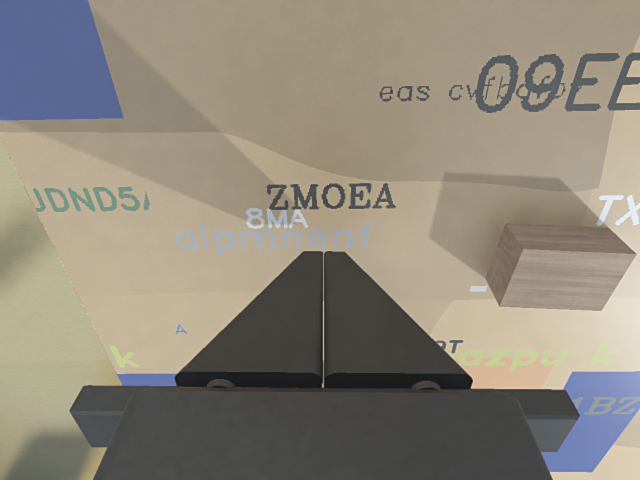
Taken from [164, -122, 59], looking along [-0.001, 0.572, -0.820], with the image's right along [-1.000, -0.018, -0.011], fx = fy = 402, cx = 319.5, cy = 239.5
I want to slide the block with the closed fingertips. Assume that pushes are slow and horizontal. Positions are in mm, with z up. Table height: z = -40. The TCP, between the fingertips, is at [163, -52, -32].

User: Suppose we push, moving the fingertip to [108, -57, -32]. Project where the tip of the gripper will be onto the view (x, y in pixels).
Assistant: [522, 251]

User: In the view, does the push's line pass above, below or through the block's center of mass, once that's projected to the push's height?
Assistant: Above it

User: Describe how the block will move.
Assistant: It slides, and turns clockwise by about 10° (seen from above).

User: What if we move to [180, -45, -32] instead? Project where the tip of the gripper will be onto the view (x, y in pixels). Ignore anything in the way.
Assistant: [266, 276]
